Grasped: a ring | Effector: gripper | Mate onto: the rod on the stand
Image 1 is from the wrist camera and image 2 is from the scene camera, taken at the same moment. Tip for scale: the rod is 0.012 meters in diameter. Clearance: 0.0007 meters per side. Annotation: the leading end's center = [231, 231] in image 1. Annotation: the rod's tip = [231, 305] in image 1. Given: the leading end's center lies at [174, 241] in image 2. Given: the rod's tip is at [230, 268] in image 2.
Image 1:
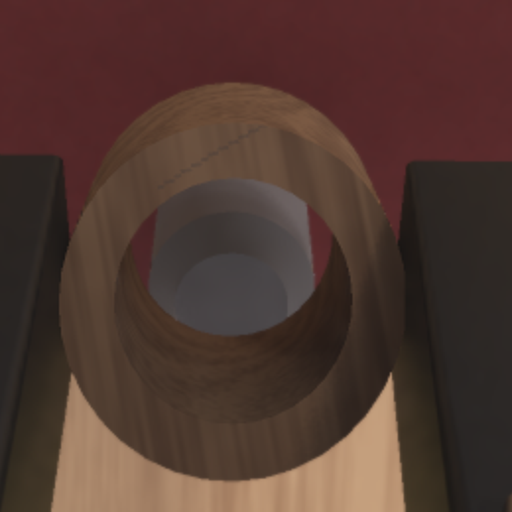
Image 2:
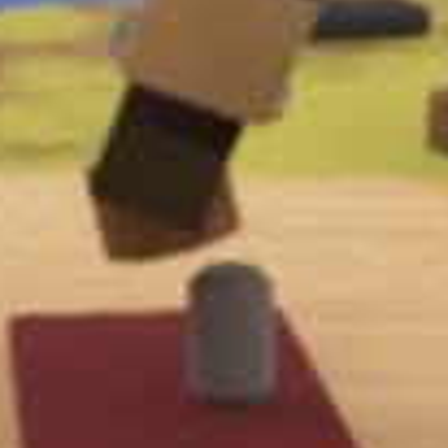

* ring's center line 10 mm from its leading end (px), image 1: [233, 283]
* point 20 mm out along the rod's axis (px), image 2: [231, 127]
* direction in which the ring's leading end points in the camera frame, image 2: [0.23, 0.95, 0.19]
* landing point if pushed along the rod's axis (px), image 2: [174, 267]
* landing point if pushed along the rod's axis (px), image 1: [232, 202]
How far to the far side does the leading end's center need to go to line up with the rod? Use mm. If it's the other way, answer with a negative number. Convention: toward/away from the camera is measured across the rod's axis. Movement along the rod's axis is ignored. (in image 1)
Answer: +8
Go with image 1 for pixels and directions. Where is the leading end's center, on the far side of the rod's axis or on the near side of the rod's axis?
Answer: near side
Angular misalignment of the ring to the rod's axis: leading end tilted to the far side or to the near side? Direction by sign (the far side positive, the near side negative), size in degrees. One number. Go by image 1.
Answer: +14
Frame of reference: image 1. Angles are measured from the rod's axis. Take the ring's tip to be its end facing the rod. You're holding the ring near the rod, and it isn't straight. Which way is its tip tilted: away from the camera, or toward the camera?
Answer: away
